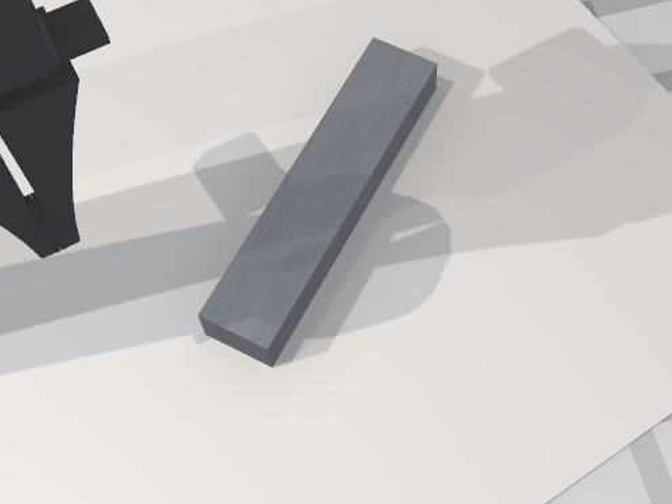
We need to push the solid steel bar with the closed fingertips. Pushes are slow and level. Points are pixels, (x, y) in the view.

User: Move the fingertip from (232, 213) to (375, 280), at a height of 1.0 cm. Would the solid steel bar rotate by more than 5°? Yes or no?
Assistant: Yes

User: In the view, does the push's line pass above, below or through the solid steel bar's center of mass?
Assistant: Below it

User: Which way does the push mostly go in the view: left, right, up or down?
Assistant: right
